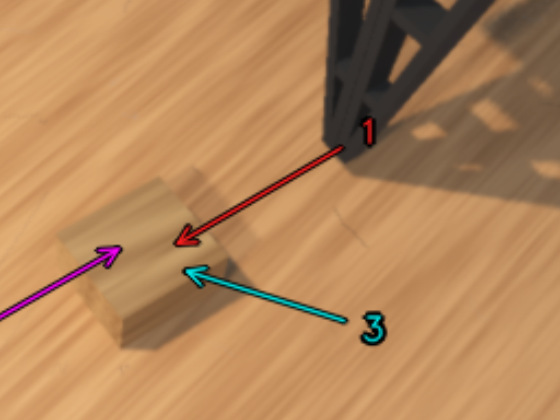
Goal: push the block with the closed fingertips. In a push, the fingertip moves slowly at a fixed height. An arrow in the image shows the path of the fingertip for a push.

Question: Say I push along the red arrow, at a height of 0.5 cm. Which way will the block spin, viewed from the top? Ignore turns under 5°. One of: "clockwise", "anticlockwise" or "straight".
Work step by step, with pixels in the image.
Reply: The push goes from [341, 147] to [177, 243].
In the image, it goes mostly left.
The center of mass is at [139, 261].
The push's line passes through the center of mass.
Pushing left, through the center of mass, slides it with almost no turn.
Answer: straight
